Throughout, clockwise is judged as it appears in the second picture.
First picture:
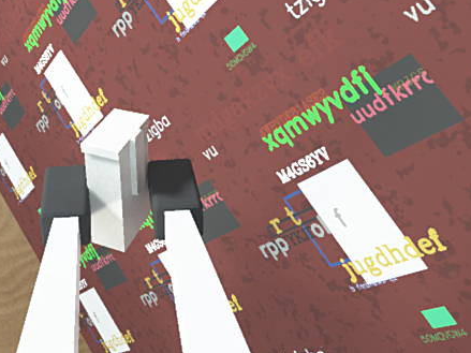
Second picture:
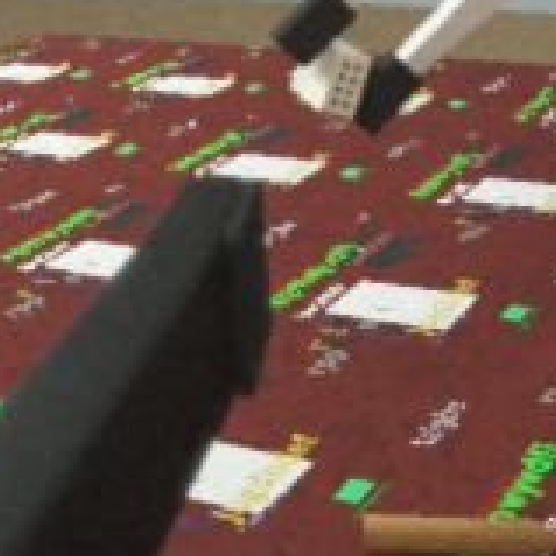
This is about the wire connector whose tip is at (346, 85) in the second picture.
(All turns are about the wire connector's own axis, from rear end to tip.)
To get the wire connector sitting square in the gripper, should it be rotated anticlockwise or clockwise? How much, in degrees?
Clockwise, 28°

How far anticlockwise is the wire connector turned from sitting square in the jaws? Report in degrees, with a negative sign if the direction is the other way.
+28
